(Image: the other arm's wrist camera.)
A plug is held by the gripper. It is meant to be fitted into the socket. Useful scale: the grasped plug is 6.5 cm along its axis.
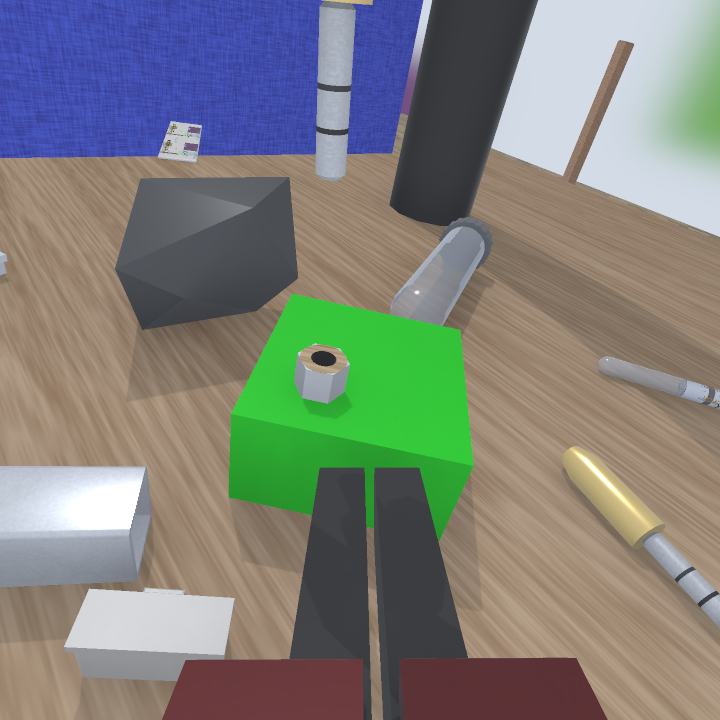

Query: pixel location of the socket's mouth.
[323, 358]

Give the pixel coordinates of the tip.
[330, 177]

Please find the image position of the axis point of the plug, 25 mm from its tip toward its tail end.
[336, 35]

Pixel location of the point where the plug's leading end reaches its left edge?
[319, 176]

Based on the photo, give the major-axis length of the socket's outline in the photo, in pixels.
26 px

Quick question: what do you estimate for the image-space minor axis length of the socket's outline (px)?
15 px

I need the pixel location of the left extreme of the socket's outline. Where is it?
[311, 356]

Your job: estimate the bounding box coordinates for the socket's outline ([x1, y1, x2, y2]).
[311, 351, 336, 366]

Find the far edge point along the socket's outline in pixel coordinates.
[324, 351]

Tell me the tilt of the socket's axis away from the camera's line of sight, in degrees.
54 degrees

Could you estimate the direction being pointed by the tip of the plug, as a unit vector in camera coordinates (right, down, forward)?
[-0.08, 0.80, 0.60]

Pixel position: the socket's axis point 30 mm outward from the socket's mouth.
[340, 256]

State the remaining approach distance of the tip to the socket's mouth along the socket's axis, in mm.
48 mm

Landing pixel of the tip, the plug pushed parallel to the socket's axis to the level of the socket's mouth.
[305, 358]

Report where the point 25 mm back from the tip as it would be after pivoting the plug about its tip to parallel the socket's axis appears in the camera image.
[349, 37]

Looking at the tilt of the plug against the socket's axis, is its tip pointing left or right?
Right

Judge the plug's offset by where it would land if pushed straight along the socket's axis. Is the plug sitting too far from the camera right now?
No

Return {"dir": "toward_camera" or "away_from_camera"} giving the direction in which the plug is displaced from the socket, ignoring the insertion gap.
{"dir": "toward_camera"}
